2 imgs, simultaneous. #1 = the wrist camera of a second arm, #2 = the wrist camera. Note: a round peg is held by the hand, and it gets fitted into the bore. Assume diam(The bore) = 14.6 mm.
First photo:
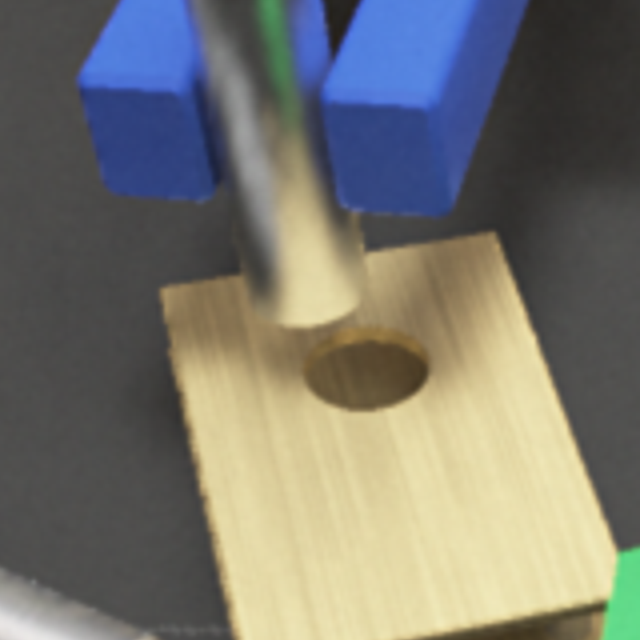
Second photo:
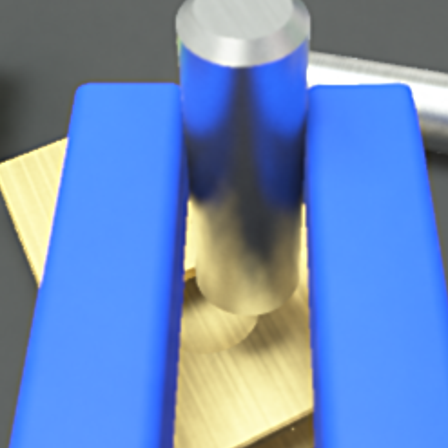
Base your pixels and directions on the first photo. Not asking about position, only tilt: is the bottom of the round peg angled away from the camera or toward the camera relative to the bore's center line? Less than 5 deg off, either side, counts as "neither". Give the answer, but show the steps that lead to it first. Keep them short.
Bottom at (310, 298)
30 mm back along its center line: (267, 77)
If it were straight, that would be at (286, 78)
The difference has a component of 3.2 px away from the camera
At about 5.67 px/mm, that's 3.2 / 5.67 = 0.6 mm
Its rear end leans asin(0.6 / 30) = 1° that way, so its bottom points toward the camera
So: neither
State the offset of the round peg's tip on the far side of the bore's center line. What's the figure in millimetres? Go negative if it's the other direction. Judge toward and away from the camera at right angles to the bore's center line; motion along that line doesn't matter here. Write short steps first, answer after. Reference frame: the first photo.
The first photo: bottom at (310, 298), bore at (366, 368)
The second photo: bottom at (248, 278), bore at (208, 307)
Let g be the gap along the axis, d the offset away from the first photo's camera, and s the offset to the right in the first photo
s ≈ -5.5 mm
In the first photo it looks 8.3 mm out along the axis: 0.74 g + 0.67 d + 0.01 s = 8.3
In the second photo it looks 2.5 mm out along the axis: 0.56 g - 0.82 d - 0.11 s = 2.5
Solving: g = 8.3 mm, d = 3.3 mm
So: 3.3
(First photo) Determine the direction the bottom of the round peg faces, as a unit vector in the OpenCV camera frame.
[0.05, 0.70, 0.71]
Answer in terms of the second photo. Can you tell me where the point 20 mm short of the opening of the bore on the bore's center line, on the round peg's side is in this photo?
(190, 217)
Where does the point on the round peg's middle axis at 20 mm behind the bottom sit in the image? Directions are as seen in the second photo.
(246, 180)
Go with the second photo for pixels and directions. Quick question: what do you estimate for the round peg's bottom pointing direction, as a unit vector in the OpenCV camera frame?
[-0.01, 0.73, 0.68]
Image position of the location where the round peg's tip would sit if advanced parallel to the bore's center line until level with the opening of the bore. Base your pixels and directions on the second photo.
(253, 313)
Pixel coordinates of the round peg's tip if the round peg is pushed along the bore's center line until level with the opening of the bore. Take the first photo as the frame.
(316, 353)
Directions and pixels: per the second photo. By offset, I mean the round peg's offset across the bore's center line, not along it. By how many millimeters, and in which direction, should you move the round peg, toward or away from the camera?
2.4 mm away from the camera
